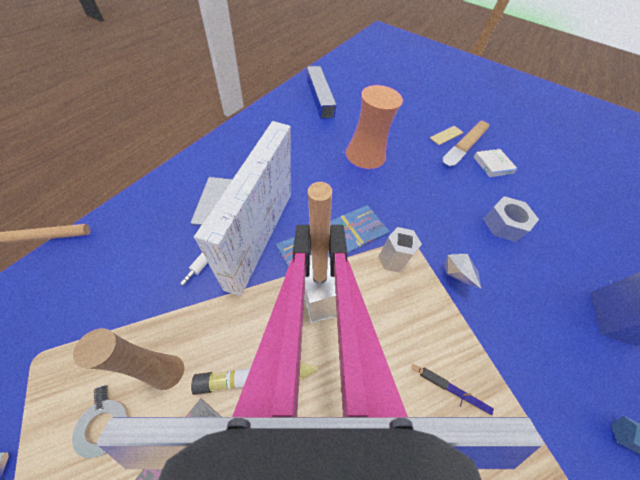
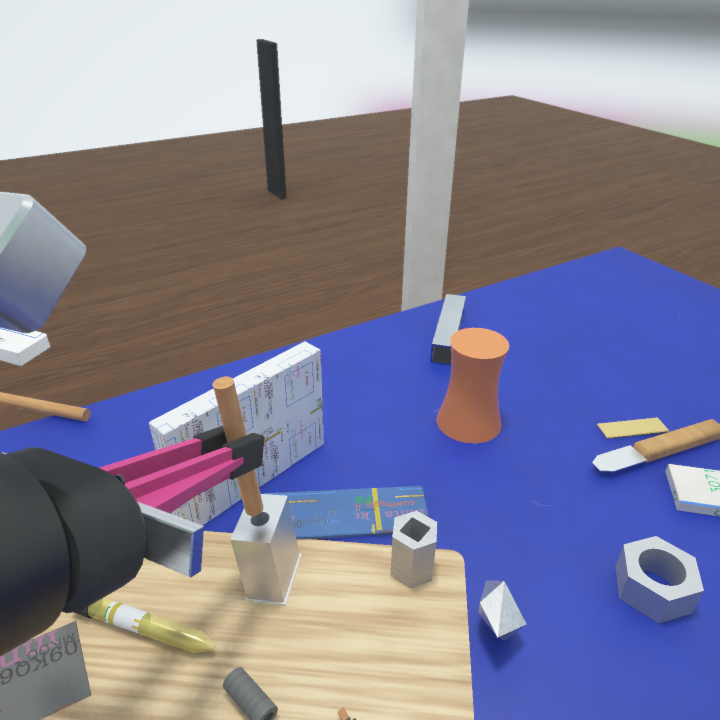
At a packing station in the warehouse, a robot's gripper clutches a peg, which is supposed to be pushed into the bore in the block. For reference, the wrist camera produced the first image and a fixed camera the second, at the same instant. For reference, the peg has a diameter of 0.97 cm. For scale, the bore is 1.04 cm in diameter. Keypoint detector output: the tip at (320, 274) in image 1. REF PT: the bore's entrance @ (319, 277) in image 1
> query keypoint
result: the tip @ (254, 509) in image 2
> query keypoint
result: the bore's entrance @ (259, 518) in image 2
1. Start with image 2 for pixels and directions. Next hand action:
Shift the peg 2 mm right and 2 mm away from the camera. Then slide it straight in.
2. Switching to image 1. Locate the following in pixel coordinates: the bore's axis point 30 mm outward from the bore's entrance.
(319, 256)
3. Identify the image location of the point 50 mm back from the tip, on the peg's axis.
(320, 233)
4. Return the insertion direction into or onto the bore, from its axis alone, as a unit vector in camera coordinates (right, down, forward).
[0.00, 0.52, 0.86]
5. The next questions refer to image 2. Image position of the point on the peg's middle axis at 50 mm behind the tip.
(236, 435)
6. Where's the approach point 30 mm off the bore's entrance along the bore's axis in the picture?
(250, 477)
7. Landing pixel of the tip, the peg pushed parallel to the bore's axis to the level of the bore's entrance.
(257, 521)
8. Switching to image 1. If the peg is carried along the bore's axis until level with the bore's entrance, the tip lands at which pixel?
(320, 280)
